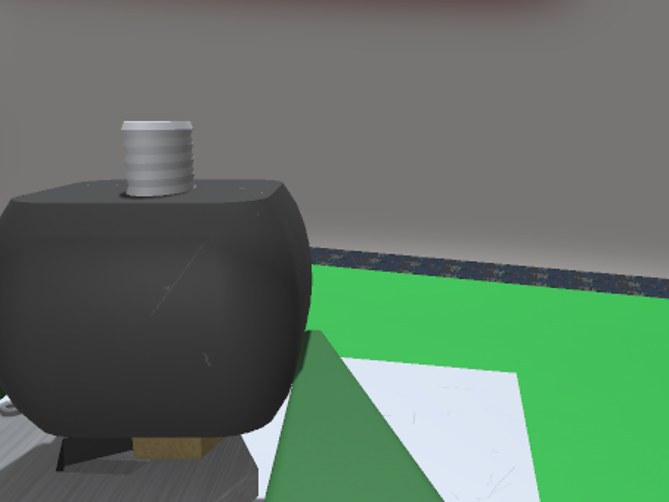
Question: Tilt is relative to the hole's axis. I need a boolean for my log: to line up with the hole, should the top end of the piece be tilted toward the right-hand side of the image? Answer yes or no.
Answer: yes
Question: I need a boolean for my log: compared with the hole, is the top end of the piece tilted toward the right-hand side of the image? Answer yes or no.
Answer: no
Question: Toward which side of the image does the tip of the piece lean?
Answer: Right
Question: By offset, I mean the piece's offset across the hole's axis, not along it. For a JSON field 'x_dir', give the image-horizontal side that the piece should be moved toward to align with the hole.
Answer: left
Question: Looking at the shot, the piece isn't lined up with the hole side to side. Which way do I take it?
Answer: Left
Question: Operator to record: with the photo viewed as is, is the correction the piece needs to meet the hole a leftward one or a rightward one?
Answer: Leftward
